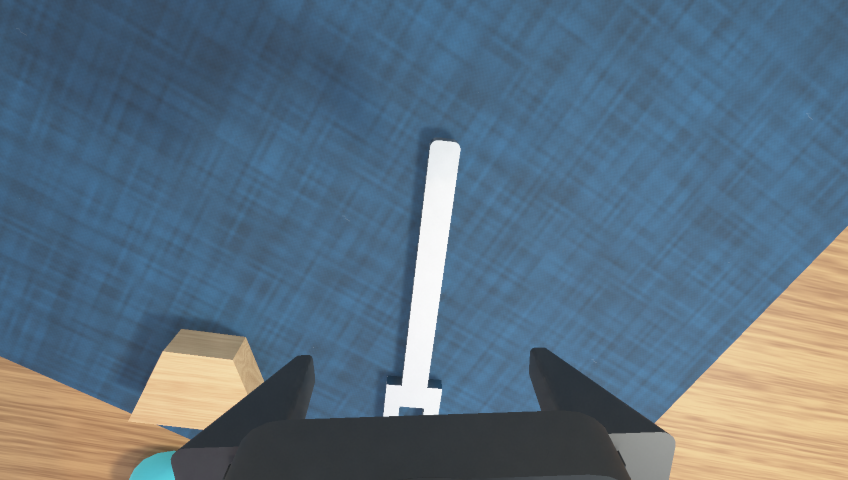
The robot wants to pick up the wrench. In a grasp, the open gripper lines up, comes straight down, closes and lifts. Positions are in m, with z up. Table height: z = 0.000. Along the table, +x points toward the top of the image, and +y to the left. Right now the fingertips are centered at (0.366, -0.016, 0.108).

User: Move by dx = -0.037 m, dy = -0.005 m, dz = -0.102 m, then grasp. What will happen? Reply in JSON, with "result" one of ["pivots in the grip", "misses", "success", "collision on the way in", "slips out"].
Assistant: {"result": "success"}
